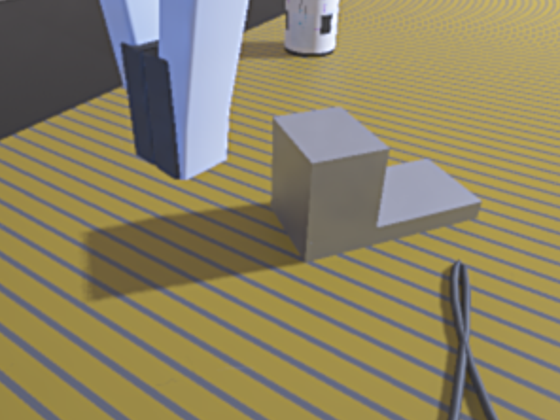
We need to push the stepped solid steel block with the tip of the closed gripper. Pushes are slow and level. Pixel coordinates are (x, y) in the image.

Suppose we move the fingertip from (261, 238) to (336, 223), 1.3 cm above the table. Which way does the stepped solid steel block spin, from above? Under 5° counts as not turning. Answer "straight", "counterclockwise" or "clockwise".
counterclockwise
